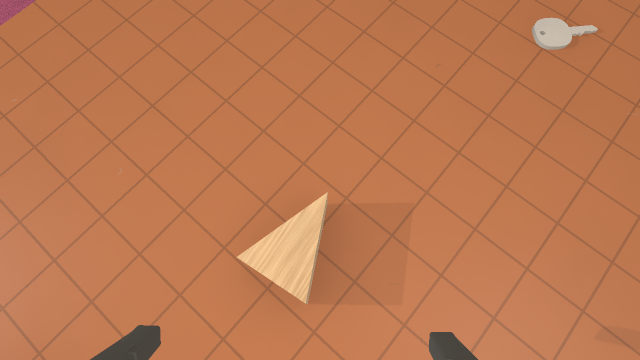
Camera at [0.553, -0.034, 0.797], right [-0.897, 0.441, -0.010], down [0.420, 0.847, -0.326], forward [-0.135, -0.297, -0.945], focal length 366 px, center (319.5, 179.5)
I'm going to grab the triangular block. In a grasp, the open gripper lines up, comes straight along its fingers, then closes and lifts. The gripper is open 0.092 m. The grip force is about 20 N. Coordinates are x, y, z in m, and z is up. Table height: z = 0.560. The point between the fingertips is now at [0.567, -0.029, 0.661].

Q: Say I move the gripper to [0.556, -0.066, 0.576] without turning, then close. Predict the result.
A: It's held firmly, and lifts cleanly.

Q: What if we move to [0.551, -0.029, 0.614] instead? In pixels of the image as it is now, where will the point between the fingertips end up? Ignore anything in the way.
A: [331, 314]
